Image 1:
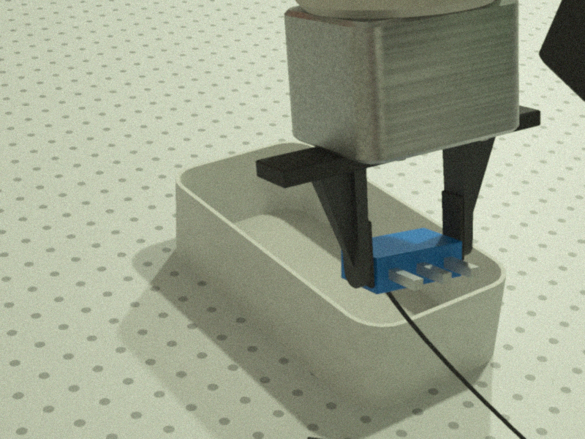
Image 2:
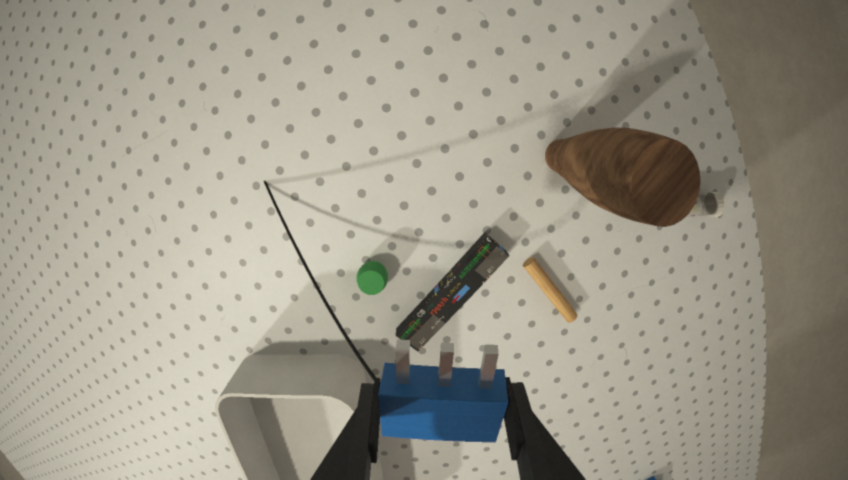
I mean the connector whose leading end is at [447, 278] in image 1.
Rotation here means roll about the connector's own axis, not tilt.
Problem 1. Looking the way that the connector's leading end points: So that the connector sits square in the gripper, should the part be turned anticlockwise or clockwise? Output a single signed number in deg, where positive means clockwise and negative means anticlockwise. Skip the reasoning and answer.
+4.7
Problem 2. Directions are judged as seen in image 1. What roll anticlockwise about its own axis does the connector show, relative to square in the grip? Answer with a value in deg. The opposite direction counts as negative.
-4.7
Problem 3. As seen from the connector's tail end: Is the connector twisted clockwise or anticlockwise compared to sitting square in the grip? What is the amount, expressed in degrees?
4.7 degrees anticlockwise
